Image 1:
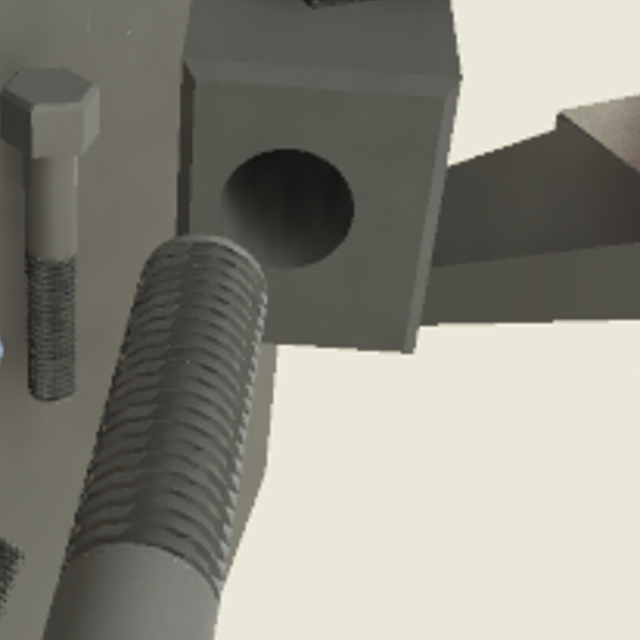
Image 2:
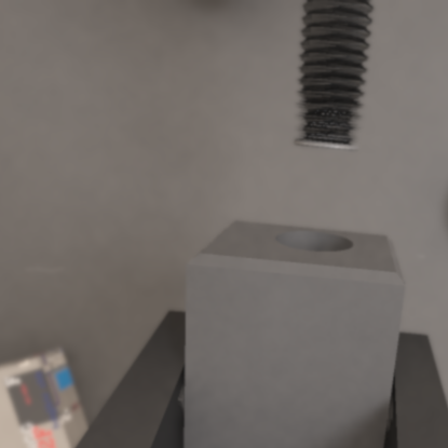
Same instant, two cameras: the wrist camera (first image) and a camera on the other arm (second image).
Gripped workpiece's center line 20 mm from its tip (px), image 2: x=336, y=25
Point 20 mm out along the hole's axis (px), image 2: x=324, y=118
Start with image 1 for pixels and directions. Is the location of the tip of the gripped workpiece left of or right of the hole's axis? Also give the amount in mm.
Left, 7.2 mm
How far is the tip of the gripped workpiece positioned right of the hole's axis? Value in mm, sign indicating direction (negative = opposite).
-7.2
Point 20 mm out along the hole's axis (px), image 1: x=281, y=328
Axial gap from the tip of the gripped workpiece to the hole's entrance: 14.9 mm
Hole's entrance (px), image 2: x=314, y=240
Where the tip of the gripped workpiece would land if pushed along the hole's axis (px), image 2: x=319, y=231
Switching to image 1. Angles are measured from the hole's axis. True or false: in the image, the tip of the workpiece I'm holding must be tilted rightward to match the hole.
False
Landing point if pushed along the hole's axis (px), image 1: x=213, y=202
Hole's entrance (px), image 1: x=286, y=210
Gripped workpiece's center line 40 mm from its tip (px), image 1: x=137, y=599
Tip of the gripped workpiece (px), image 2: x=326, y=148
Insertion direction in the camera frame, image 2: [-0.10, 0.96, 0.27]
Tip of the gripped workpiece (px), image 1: x=203, y=287
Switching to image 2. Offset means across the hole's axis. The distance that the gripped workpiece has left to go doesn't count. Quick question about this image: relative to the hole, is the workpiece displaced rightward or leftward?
It's displaced rightward.
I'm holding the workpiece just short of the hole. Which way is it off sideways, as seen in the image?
Right.
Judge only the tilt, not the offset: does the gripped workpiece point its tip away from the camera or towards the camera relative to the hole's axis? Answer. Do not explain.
Towards
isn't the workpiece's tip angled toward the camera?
yes
